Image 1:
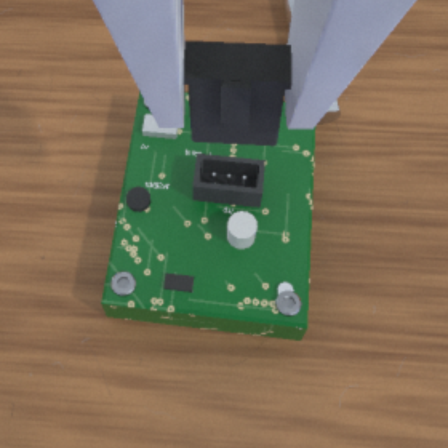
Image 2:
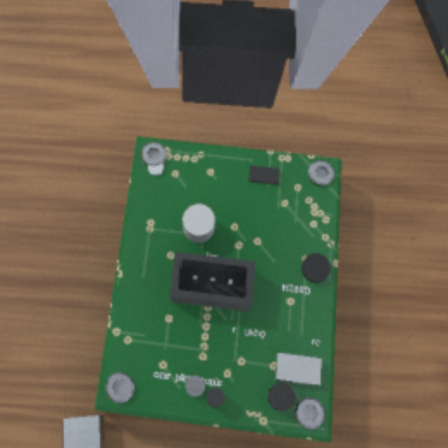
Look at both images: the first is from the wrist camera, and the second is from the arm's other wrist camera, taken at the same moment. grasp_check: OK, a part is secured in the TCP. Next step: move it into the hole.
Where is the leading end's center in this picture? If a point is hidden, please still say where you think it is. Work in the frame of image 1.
[234, 128]

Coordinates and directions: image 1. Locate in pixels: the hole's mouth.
[229, 173]

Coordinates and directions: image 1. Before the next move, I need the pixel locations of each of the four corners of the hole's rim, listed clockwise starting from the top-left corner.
[201, 158], [259, 164], [257, 188], [198, 182]

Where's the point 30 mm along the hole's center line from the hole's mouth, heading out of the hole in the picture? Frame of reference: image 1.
[233, 119]

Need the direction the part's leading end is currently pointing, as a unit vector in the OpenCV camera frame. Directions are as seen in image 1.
[0.05, 0.49, 0.87]

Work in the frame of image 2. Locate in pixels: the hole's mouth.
[213, 278]

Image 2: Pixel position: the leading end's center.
[228, 87]

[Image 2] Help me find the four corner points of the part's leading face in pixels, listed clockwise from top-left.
[184, 67], [274, 73], [273, 109], [181, 102]

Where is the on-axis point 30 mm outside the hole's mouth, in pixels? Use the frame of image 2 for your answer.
[215, 250]

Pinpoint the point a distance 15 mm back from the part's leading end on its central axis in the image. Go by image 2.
[234, 48]

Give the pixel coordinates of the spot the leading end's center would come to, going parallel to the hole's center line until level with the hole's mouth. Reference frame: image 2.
[218, 192]

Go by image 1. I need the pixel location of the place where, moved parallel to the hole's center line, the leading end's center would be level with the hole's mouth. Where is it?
[224, 245]

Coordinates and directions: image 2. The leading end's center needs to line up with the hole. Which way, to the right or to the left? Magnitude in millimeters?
1.9 mm left

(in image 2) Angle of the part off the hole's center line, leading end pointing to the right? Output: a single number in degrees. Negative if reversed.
-1

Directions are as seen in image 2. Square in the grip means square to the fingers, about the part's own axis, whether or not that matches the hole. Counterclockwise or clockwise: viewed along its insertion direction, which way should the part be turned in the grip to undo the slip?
It should be turned counterclockwise in the grip.

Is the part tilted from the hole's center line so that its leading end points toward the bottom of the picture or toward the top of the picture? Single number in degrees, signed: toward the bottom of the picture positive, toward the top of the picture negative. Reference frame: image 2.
0

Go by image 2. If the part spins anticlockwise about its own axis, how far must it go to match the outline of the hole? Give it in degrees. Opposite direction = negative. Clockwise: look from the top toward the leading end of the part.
-3

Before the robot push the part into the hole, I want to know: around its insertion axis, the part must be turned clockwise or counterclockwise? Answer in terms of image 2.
Clockwise

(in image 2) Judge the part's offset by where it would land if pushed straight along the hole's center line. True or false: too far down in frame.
False

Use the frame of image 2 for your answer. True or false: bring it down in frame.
True

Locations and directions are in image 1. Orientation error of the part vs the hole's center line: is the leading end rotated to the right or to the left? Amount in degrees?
1 degree right
